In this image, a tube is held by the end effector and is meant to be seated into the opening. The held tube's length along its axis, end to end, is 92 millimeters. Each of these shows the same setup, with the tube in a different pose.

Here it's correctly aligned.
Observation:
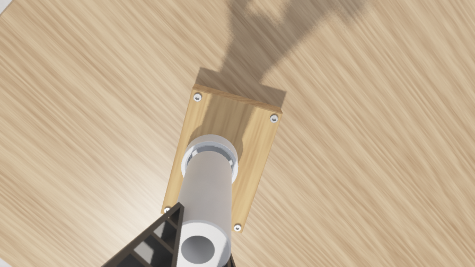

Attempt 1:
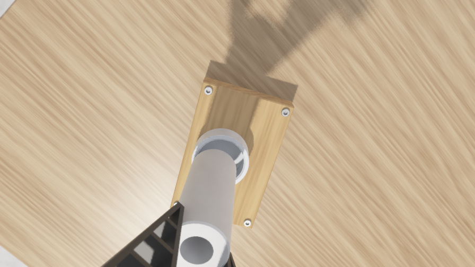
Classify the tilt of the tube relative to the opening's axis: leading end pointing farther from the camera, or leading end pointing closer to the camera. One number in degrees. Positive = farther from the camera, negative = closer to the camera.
-1

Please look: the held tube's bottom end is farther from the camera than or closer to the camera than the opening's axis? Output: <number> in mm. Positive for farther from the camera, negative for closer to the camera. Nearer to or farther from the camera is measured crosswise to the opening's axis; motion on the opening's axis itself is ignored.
+4.3

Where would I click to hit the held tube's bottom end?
(213, 170)

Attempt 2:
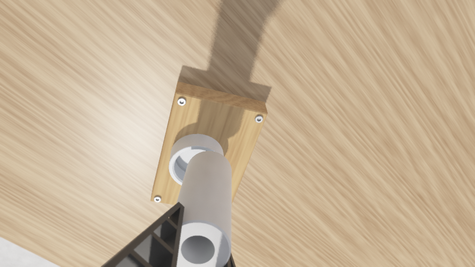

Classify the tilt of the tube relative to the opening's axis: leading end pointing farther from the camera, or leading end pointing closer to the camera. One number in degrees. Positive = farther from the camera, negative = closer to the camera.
+15

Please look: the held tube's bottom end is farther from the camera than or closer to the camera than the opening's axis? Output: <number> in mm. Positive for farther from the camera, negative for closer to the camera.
-8.1

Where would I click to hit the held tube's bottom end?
(209, 171)

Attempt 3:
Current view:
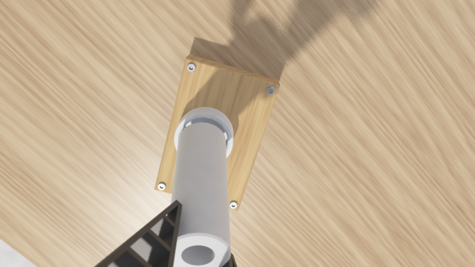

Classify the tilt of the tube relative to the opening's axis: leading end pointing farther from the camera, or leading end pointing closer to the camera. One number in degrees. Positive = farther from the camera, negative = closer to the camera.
-15

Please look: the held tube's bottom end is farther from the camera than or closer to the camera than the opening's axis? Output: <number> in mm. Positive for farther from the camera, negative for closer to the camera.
-2.4

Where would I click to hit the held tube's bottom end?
(202, 141)

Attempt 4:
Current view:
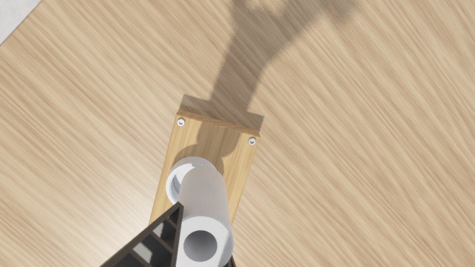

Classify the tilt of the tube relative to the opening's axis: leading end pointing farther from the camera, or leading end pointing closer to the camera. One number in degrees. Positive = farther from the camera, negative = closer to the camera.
+6

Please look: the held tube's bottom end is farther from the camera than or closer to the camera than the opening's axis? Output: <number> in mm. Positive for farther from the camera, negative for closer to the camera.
-11.3

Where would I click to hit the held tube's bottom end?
(203, 187)

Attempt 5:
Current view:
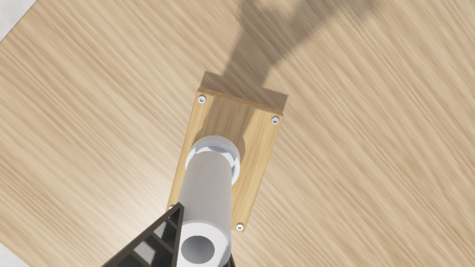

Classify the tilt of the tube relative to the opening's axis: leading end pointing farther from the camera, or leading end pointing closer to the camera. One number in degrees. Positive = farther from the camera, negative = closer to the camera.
-1

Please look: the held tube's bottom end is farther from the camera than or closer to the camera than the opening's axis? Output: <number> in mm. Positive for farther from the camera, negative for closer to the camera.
-3.2

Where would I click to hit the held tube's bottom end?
(209, 171)

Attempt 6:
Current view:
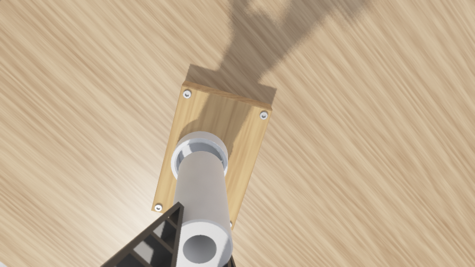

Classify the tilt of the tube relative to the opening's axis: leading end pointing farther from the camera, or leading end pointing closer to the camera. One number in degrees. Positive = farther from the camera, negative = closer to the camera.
+1

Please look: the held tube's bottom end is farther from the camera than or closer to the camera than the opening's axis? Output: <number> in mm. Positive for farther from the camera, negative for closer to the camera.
+1.8

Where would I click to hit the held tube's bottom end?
(201, 172)
